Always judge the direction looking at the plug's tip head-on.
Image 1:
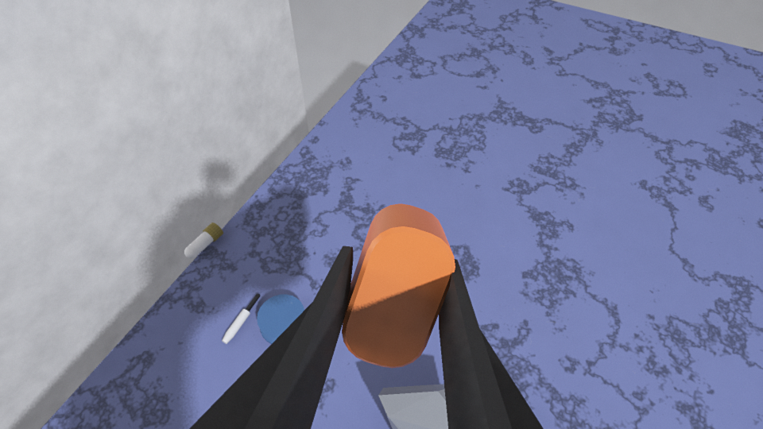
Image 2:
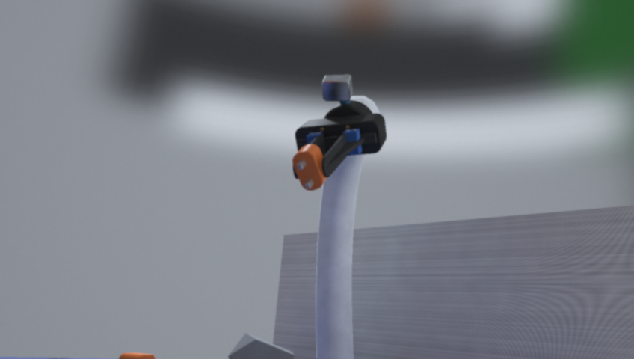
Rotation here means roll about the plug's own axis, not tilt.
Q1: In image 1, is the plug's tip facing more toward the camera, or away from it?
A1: away

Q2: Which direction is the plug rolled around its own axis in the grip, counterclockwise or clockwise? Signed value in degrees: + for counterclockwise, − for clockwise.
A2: 12
